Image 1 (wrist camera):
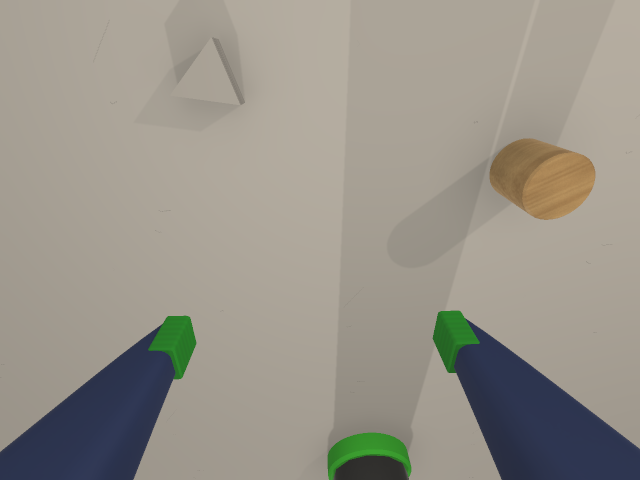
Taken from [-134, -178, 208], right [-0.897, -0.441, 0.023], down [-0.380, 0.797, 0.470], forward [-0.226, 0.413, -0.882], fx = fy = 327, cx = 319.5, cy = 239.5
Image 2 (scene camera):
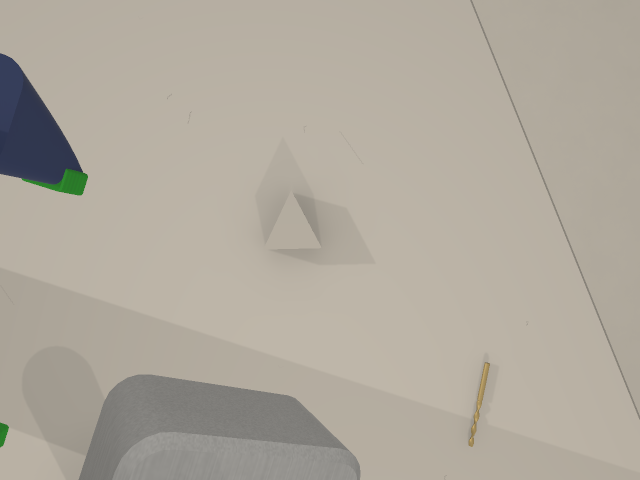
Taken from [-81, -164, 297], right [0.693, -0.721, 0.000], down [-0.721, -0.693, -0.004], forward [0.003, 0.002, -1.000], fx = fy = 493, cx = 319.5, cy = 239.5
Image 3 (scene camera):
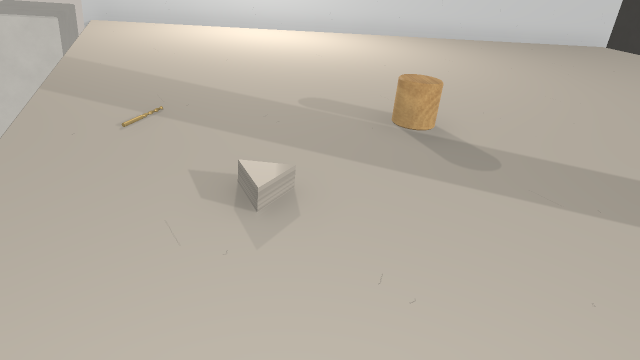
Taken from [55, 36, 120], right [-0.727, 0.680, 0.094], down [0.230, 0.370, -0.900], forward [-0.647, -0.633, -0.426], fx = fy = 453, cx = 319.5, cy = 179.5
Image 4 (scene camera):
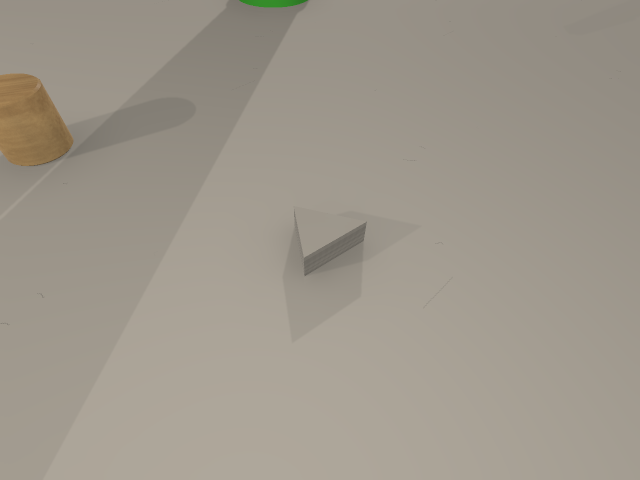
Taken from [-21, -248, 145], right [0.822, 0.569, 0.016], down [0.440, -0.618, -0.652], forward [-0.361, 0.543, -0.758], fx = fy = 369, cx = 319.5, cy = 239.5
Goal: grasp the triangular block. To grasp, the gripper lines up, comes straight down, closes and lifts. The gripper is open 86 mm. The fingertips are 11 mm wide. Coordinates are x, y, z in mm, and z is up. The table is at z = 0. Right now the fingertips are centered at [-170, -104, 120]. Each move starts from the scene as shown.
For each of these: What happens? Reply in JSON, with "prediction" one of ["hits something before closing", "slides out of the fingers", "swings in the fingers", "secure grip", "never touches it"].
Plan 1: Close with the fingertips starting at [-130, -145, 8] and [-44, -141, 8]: {"prediction": "secure grip"}
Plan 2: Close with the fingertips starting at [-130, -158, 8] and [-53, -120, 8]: {"prediction": "secure grip"}
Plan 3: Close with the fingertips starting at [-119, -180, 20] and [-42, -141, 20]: {"prediction": "never touches it"}
